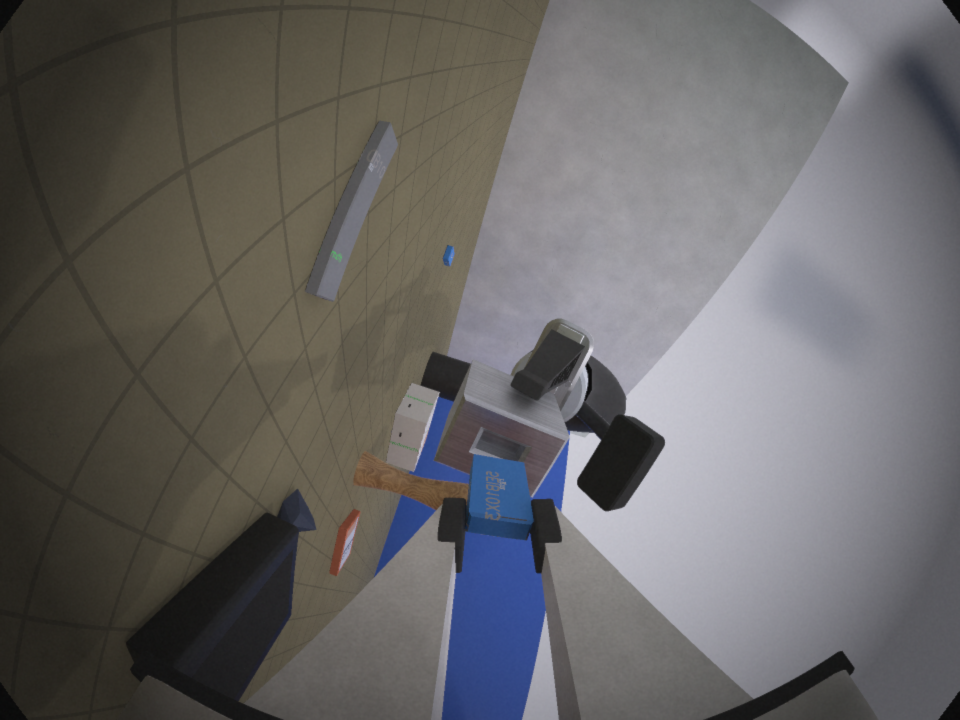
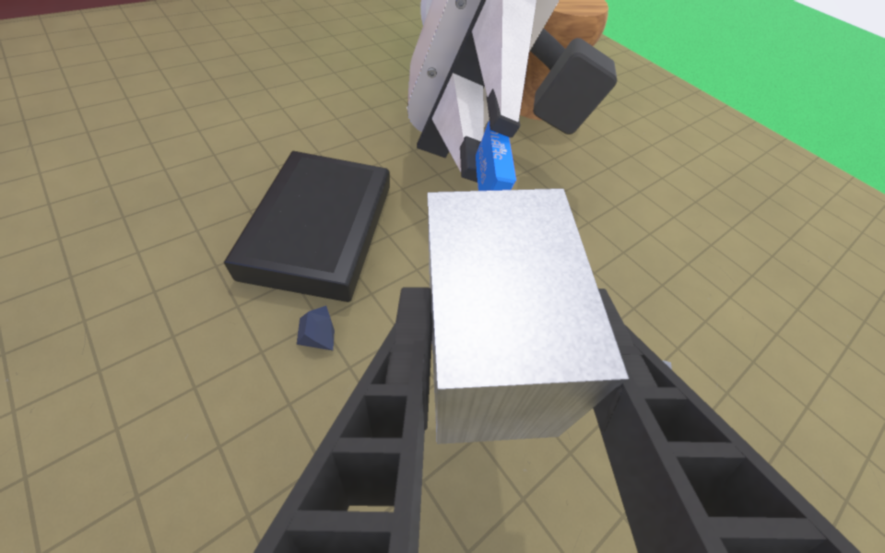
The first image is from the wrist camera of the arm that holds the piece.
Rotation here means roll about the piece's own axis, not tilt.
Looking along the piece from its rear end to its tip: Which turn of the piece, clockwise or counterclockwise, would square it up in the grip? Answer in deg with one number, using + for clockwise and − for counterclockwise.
-10
